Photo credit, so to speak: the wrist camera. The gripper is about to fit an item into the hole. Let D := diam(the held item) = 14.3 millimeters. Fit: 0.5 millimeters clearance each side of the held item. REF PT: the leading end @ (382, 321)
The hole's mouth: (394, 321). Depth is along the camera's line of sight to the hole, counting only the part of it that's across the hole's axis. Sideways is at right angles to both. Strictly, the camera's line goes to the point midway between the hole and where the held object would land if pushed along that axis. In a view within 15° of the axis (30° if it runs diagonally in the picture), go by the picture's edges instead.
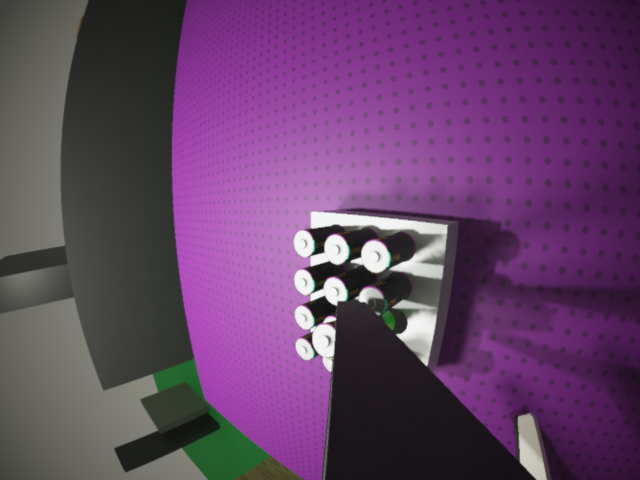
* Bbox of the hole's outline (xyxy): [382, 308, 407, 334]
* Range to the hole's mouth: 15.7 cm
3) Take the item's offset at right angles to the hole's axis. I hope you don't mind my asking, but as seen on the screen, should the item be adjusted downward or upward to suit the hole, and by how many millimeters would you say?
Downward, 3.9 mm
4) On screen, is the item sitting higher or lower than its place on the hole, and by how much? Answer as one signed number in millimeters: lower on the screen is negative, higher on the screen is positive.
+3.9 mm
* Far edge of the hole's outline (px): (385, 328)
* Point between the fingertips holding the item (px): (347, 328)
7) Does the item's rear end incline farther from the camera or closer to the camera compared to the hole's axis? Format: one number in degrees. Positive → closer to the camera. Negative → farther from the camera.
10
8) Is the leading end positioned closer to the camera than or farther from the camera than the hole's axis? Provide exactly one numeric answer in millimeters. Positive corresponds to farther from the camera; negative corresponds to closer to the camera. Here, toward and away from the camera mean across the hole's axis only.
3.0
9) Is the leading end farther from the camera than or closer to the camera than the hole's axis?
Farther
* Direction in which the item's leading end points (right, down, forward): [0.62, 0.06, 0.78]
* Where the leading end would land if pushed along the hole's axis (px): (386, 318)
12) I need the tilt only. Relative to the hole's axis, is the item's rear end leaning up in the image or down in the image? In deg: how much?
8° up
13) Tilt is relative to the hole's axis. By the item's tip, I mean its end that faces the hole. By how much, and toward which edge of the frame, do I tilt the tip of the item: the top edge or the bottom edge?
8° toward the top edge
